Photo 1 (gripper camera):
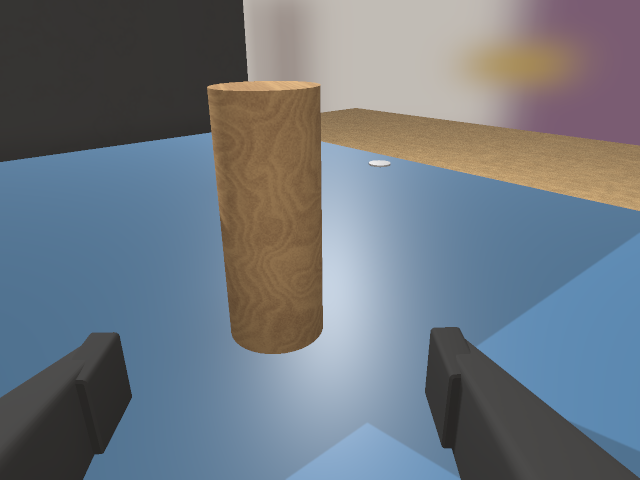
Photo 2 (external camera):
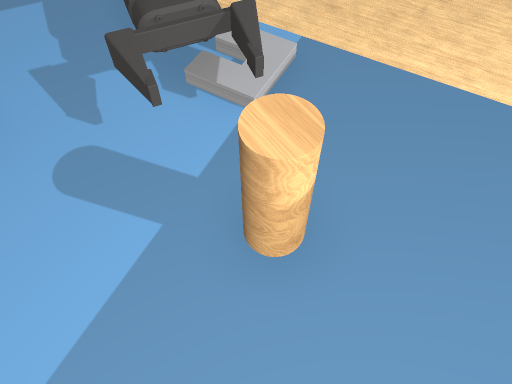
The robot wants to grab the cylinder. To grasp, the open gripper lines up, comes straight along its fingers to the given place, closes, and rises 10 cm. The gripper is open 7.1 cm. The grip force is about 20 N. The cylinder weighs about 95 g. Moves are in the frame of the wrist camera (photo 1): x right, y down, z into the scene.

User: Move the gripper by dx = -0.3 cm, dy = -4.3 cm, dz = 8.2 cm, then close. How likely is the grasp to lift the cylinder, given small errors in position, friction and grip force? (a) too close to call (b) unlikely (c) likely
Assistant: a
